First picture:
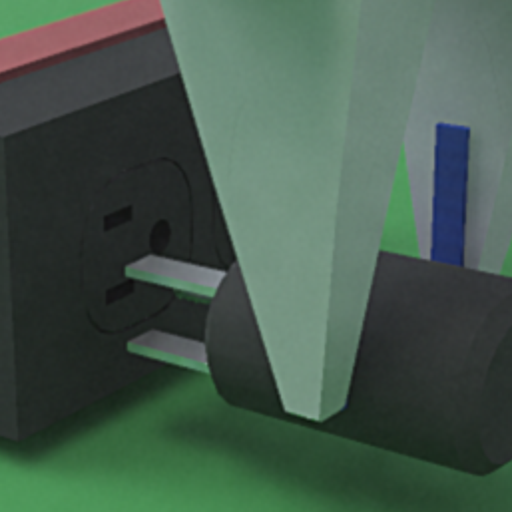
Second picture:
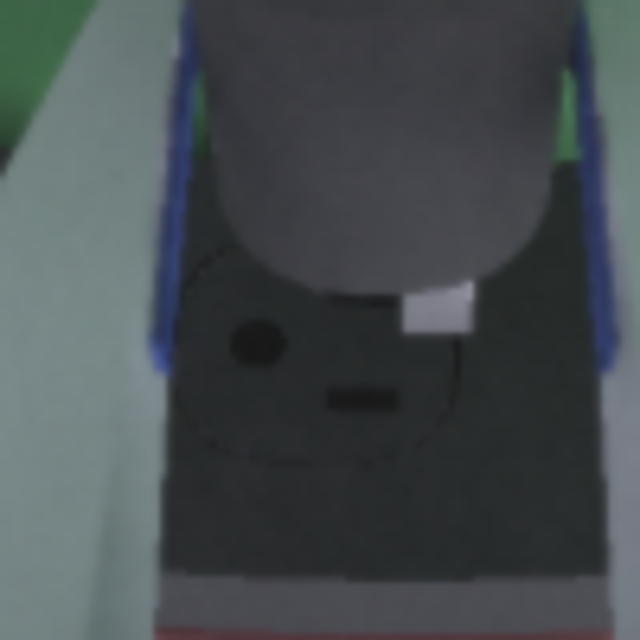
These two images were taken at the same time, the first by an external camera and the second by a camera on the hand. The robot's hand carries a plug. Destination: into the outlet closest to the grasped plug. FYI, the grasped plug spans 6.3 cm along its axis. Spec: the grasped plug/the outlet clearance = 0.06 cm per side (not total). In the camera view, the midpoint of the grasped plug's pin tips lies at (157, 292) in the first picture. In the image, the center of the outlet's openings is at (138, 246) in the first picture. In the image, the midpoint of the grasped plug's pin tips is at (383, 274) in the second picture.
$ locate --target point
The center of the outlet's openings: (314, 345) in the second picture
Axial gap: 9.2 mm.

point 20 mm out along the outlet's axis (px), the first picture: (239, 269)
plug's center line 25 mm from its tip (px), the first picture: (290, 325)
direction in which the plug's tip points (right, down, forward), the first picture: [-0.71, -0.23, 0.67]
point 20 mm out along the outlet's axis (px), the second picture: (307, 257)
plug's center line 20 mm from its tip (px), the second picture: (383, 174)
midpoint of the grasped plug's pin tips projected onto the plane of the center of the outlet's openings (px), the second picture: (383, 313)
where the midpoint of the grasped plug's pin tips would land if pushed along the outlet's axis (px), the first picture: (112, 281)

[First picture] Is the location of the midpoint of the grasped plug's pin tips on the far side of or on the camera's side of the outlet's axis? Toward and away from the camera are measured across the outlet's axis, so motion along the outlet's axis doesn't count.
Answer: camera's side

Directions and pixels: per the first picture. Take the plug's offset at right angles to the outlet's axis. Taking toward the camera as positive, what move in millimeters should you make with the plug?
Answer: -4.8 mm

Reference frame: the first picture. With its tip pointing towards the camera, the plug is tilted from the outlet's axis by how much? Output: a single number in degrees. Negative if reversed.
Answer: 0.0

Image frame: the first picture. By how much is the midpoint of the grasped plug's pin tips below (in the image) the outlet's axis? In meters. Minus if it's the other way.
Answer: 0.0066

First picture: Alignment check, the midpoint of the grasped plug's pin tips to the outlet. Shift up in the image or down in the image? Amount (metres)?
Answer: 0.0066 m up

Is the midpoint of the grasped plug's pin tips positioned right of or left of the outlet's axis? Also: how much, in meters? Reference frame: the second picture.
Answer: 0.0073 m right

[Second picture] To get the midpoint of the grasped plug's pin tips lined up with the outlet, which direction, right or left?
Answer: left
